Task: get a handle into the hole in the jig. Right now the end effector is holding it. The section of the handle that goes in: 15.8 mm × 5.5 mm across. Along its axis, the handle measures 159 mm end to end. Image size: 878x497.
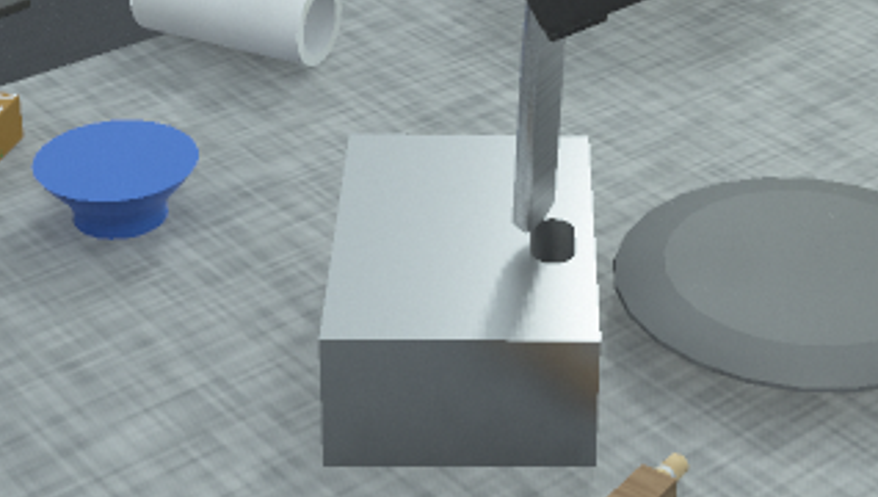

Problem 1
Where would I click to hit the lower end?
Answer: (533, 222)

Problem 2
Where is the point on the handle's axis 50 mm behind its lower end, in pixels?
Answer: (542, 64)

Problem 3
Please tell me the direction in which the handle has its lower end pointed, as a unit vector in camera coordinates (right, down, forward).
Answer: [-0.07, 0.83, 0.55]

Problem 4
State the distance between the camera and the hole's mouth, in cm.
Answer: 54.9 cm

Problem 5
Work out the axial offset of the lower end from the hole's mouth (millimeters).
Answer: 4.3 mm

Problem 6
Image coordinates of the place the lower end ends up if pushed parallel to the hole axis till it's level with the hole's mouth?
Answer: (532, 236)

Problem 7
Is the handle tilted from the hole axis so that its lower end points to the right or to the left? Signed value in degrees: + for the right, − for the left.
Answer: -2

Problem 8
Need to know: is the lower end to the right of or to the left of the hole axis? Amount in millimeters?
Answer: left, 5.2 mm

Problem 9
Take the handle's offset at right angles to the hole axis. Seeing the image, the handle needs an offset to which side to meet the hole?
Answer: The right

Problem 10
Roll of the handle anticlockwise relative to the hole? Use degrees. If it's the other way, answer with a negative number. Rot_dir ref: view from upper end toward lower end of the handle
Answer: -33

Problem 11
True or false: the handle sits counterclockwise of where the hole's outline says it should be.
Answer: False.

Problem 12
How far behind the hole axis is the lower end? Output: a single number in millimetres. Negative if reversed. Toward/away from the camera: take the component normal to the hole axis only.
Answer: 1.8

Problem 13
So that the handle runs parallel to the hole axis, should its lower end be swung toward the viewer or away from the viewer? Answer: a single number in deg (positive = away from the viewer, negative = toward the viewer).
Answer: -8

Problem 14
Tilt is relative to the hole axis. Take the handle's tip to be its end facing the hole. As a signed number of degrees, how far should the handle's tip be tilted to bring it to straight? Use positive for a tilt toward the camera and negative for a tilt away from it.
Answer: +8°

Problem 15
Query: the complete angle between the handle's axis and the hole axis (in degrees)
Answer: 8°
